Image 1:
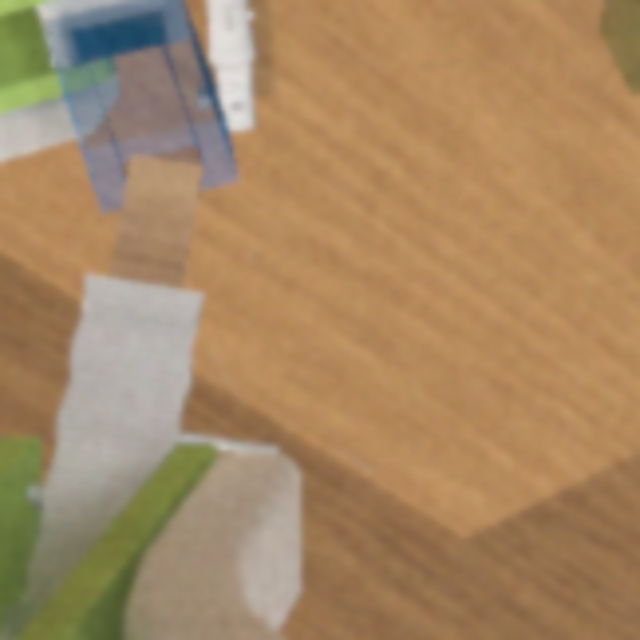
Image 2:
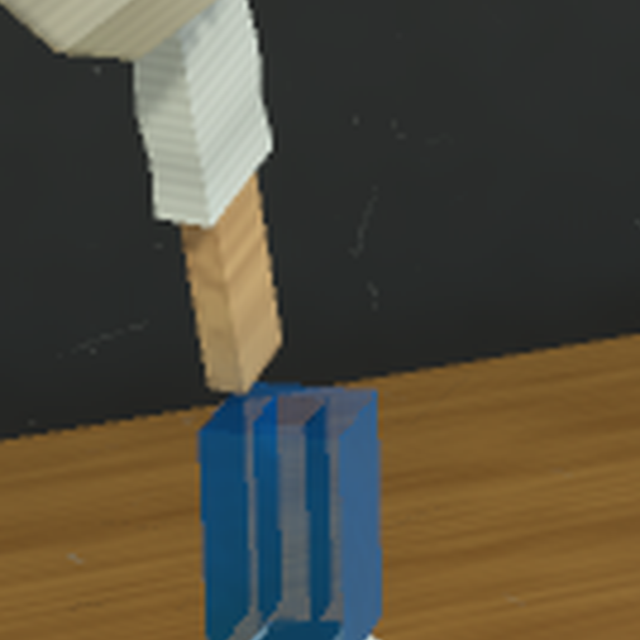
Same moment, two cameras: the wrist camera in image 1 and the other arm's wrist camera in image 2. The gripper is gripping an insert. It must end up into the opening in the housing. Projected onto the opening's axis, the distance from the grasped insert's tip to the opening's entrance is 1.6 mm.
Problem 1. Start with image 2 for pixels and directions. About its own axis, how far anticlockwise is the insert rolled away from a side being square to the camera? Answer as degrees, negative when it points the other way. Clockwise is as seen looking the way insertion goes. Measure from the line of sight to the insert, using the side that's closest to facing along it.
-28

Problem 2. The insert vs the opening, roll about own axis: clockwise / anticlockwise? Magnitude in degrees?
Clockwise, 12 degrees

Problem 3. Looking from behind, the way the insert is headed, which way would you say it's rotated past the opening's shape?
Clockwise.

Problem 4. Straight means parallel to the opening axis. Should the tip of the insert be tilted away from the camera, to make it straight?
No

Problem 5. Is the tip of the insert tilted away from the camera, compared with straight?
Yes

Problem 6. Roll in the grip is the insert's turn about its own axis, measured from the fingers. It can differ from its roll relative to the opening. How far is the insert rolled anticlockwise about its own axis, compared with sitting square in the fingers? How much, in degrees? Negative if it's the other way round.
-12
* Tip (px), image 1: (166, 168)
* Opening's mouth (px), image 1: (163, 165)
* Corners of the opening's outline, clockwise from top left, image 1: (121, 162), (199, 144), (204, 168), (127, 186)
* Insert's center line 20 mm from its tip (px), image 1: (109, 483)
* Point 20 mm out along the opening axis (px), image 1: (262, 461)
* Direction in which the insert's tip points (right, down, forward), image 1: [-0.02, -0.83, 0.55]
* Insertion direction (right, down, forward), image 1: [-0.38, -0.80, 0.47]
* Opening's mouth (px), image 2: (290, 410)
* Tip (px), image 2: (245, 366)
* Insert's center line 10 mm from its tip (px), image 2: (209, 146)
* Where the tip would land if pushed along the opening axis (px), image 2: (247, 407)
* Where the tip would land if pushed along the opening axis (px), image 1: (159, 145)

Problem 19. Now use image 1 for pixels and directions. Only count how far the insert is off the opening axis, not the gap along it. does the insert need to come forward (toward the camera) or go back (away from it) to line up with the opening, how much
back, 2 mm

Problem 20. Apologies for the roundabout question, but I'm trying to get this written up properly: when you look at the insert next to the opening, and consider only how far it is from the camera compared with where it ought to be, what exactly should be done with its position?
Move it farther from the camera
